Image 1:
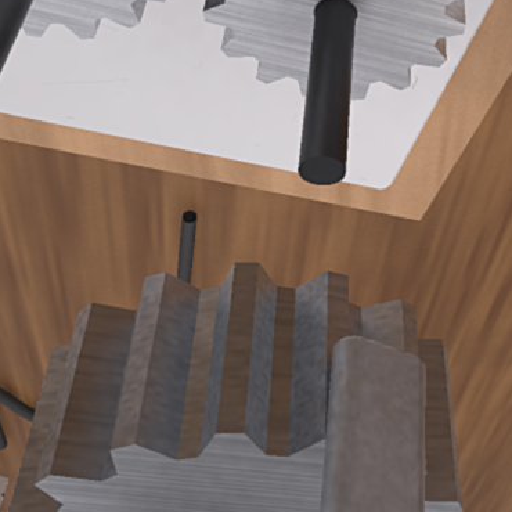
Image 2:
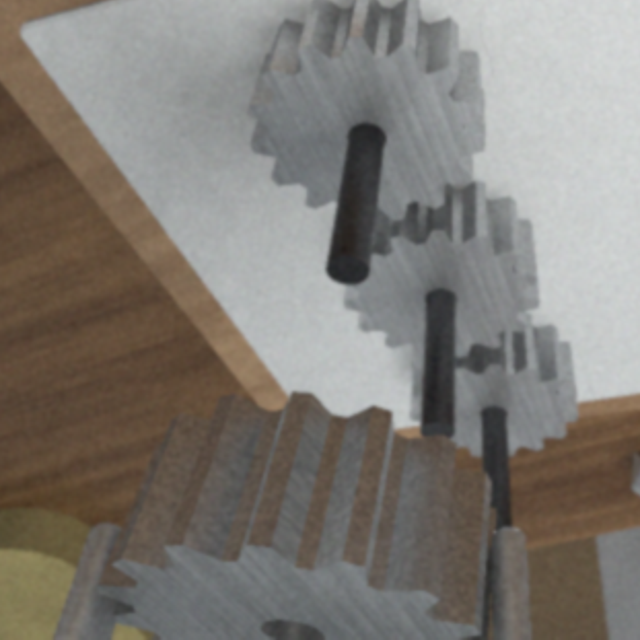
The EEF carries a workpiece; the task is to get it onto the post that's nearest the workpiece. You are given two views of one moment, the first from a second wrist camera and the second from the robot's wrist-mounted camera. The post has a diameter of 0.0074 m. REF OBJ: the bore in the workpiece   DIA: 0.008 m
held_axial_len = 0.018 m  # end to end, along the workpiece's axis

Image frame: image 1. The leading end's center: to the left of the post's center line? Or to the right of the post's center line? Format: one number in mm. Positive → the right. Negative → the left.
-6.1
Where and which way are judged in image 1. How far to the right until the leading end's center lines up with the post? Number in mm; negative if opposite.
+6.1
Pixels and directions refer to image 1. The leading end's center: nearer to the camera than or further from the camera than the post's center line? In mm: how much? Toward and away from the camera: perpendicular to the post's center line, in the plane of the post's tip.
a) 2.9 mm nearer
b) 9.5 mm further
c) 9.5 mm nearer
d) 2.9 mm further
a
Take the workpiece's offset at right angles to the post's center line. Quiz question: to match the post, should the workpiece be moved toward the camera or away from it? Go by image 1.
Away from it
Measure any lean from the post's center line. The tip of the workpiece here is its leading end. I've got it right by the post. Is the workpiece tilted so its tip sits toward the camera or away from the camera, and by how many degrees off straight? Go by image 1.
Tip away from the camera, 4.7°
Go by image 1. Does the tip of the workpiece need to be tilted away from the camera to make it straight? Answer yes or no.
no
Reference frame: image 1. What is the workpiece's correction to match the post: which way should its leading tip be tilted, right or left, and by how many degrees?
Right, 2.5 degrees
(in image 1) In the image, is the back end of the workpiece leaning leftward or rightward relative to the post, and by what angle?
Rightward, 2.5°
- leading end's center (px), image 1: (254, 381)
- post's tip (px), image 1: (322, 171)
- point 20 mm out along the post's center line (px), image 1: (311, 291)
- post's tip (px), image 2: (347, 270)
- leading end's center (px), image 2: (326, 489)
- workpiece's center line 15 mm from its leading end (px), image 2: (299, 605)
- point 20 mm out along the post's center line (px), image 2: (332, 374)
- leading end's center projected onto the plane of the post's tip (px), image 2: (352, 296)
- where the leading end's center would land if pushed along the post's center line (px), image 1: (282, 156)
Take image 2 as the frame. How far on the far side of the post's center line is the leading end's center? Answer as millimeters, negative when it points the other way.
+6.6
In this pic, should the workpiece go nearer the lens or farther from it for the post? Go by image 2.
Nearer
